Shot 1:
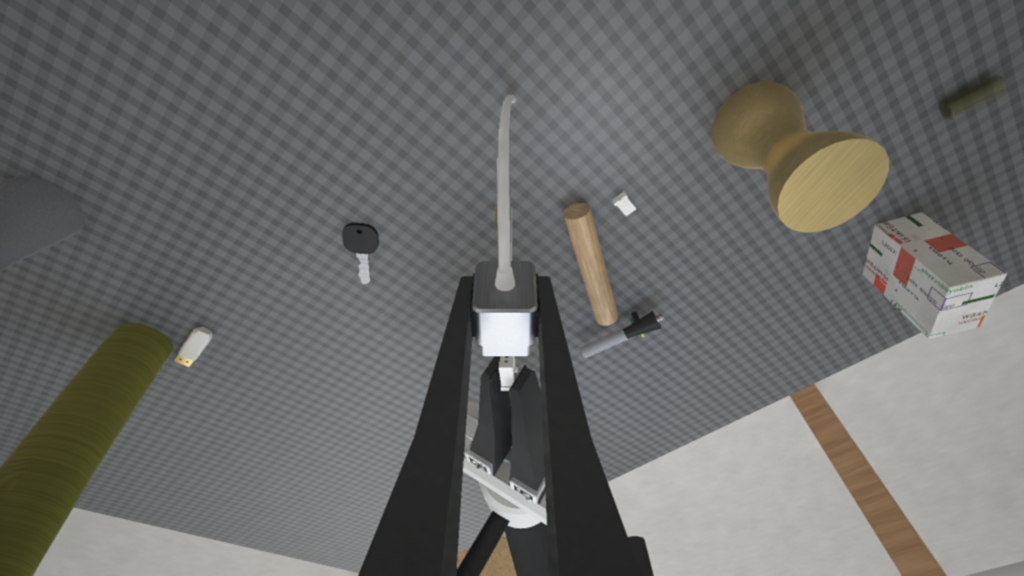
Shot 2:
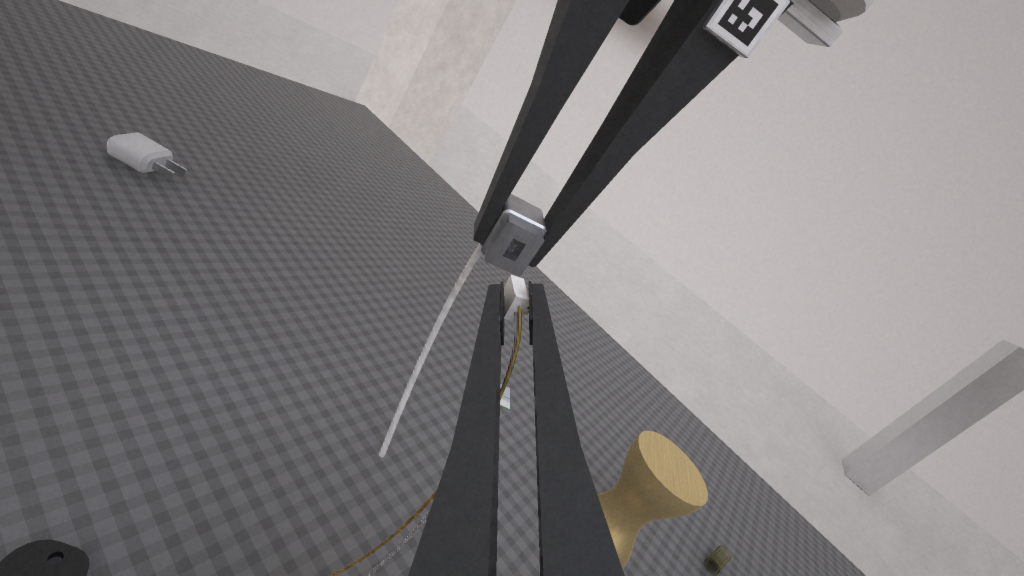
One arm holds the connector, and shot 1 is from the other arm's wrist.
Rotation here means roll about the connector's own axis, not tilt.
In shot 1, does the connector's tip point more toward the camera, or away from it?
Toward

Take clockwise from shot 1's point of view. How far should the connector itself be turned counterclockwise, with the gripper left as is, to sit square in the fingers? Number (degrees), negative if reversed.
-27

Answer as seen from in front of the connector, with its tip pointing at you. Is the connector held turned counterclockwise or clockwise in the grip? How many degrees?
Counterclockwise, 27 degrees
